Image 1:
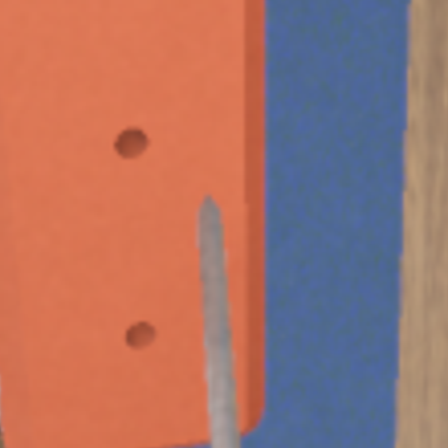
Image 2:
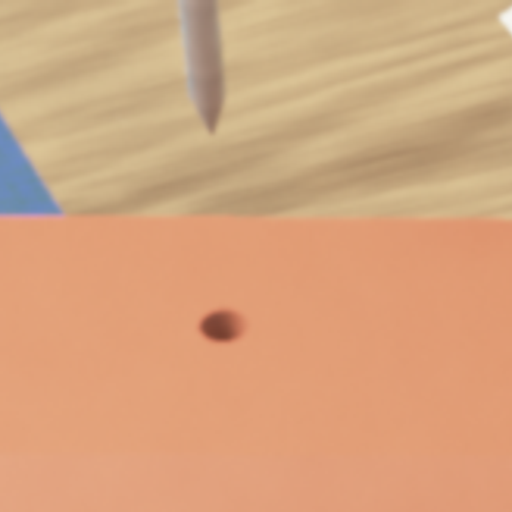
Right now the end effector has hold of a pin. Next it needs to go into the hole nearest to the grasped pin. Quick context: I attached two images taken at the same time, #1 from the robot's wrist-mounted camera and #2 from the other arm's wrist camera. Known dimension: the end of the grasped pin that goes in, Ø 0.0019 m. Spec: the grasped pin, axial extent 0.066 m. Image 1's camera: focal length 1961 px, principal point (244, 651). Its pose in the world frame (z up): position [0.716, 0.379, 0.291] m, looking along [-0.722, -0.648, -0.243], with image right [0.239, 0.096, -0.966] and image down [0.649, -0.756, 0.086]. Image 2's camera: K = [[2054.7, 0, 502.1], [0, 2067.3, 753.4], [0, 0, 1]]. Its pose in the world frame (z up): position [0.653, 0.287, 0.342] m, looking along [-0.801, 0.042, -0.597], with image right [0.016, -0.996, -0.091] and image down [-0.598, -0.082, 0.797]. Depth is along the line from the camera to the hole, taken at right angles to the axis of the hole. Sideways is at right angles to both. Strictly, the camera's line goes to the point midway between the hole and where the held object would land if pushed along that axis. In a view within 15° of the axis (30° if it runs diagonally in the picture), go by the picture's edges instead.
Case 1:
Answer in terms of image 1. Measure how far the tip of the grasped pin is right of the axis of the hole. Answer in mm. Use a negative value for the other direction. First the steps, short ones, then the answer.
Tip at (207, 195), hole at (131, 143)
Gap along the axis ≈ 9.5 mm
Pushed straight in, it lands at (178, 137)
Its miss has a component of 45.2 px right
Scale that way ≈ 12.82 px/mm
Offset = 45.2 / 12.82 = 3.5 mm
Answer: 3.5
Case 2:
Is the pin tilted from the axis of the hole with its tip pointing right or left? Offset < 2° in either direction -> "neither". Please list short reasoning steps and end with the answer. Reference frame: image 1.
Tip at (207, 195)
30 mm back along its center line: (225, 442)
If it were straight, that would be at (322, 420)
The difference has a component of 96.8 px left
At about 15.66 px/mm, that's 96.8 / 15.66 = 6.2 mm
Its back end leans asin(6.2 / 30) = 12° that way, so its tip points right
Answer: right
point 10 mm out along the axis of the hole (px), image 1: (160, 205)
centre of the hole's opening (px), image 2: (223, 325)
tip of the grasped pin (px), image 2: (212, 132)
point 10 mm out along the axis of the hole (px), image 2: (205, 169)
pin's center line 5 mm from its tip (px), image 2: (204, 60)
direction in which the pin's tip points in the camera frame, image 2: [-0.05, 0.43, 0.90]
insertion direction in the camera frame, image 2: [-0.02, 0.61, 0.79]
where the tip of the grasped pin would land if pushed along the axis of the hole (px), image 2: (228, 279)
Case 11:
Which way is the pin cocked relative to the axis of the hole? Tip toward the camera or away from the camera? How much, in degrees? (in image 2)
12° away
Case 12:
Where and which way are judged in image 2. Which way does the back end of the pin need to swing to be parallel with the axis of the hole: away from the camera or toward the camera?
away
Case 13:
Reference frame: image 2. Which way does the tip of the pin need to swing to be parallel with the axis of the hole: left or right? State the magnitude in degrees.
0°
